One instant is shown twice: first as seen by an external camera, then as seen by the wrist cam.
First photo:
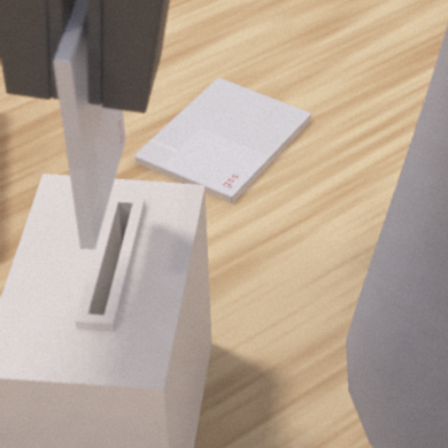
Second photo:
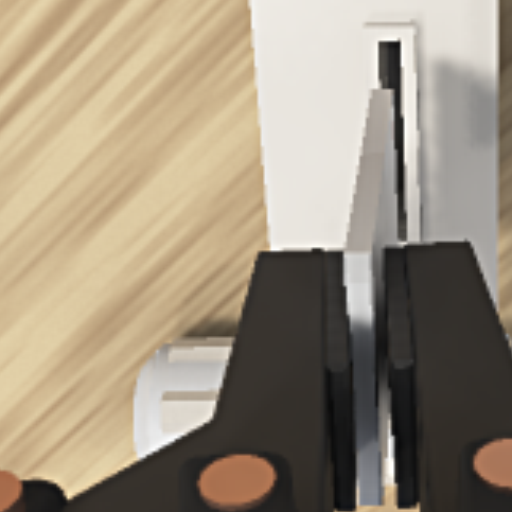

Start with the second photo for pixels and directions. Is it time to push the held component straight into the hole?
Yes. It's lined up and straight, so slide it straight in.
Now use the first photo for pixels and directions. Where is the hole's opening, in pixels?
(111, 256)
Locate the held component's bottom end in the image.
(104, 192)
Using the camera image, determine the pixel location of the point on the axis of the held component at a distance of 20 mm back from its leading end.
(90, 81)
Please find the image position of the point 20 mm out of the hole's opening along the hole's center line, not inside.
(99, 154)
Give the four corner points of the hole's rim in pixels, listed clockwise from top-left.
(117, 201), (133, 202), (104, 315), (87, 314)
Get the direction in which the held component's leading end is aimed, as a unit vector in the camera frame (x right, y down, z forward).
[-0.05, 0.71, 0.70]
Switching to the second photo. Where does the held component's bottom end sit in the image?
(386, 196)
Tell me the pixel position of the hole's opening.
(392, 144)
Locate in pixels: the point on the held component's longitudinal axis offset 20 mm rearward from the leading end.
(373, 303)
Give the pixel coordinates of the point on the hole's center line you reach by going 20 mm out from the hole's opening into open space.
(382, 233)
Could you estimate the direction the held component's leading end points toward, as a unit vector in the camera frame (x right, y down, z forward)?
[0.04, -0.40, 0.92]
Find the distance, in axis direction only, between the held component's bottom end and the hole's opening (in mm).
13
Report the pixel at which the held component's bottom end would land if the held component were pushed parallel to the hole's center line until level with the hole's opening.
(392, 143)
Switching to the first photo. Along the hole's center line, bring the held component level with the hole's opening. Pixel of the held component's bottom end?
(111, 255)
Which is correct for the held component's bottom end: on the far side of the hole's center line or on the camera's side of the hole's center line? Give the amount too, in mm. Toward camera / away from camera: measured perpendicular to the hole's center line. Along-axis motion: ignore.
0 mm
